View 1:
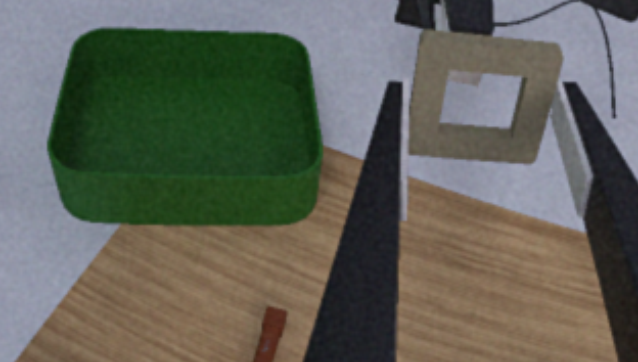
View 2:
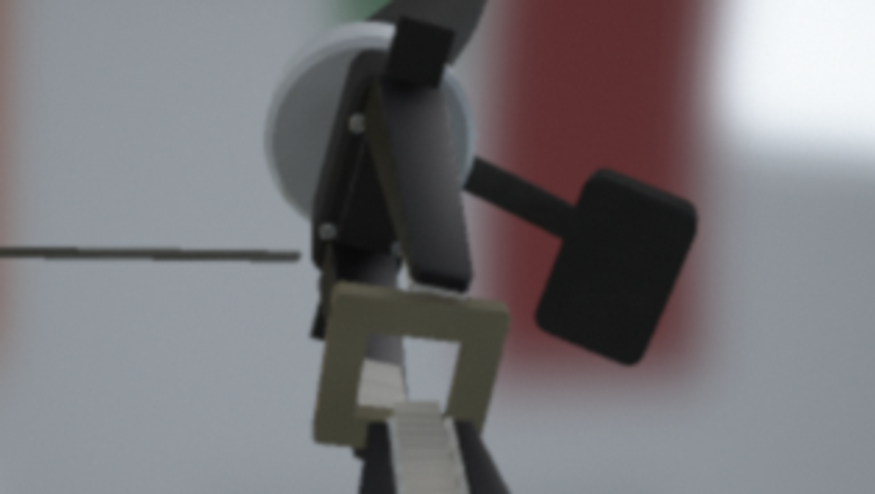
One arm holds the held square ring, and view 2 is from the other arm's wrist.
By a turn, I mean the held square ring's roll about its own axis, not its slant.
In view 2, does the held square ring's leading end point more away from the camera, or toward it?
Toward

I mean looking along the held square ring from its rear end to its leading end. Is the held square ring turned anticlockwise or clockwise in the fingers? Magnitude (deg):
Clockwise, 6 deg

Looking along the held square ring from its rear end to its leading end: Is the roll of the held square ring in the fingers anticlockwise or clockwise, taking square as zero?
Clockwise

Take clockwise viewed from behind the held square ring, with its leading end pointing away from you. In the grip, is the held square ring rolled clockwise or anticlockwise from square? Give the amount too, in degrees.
Clockwise, 6 deg
